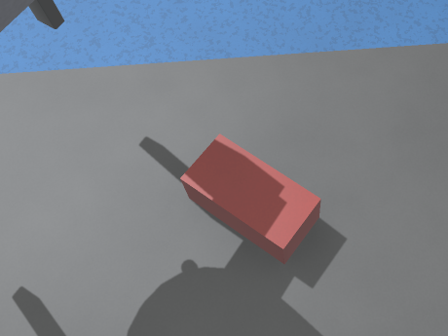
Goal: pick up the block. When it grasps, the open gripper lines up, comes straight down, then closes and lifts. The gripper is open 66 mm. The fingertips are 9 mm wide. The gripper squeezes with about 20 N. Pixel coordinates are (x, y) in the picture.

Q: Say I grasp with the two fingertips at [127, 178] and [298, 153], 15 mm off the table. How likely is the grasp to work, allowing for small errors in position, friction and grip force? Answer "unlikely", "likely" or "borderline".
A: unlikely
